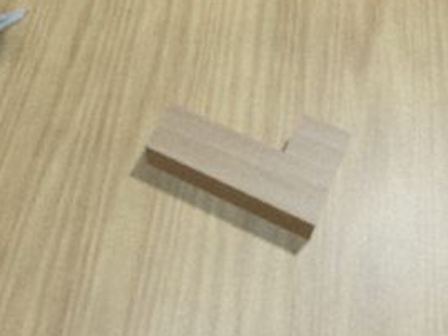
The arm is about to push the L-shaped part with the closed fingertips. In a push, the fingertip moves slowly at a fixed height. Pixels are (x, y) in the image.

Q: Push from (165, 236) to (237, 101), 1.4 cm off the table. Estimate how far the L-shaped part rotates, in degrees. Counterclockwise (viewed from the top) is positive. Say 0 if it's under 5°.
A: -53
